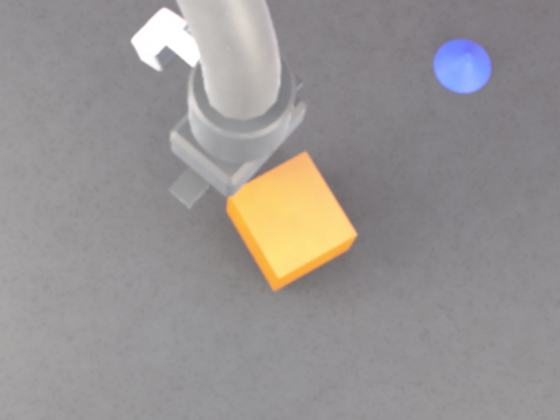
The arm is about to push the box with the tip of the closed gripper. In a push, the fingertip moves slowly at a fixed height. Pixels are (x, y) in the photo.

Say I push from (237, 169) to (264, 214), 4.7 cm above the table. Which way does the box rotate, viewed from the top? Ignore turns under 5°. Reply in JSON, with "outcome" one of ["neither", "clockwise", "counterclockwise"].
{"outcome": "counterclockwise"}
